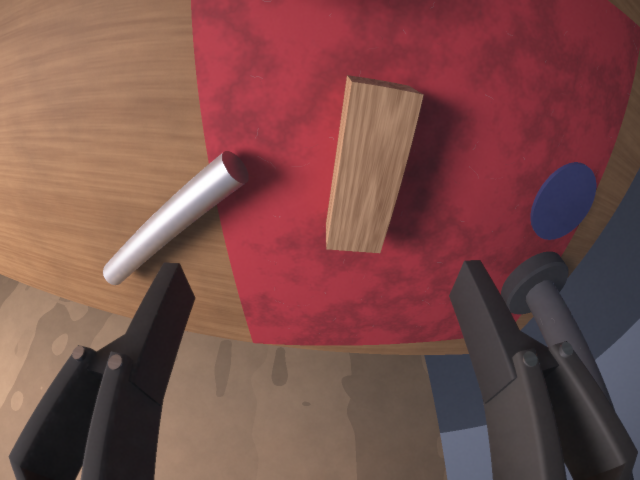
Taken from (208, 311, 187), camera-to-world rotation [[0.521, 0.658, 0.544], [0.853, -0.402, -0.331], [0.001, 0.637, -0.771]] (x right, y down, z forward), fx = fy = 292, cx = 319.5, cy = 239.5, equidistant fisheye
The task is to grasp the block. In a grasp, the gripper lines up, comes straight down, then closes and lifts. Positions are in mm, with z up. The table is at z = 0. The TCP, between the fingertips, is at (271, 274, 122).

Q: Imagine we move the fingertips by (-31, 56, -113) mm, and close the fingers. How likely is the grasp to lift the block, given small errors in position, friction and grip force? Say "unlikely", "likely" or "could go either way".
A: could go either way

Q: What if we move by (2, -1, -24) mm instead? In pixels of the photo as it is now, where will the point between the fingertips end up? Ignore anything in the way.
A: (321, 243)

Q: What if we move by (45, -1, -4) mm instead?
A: (372, 334)

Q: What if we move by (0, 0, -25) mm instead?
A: (322, 236)

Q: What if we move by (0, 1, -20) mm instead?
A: (324, 244)
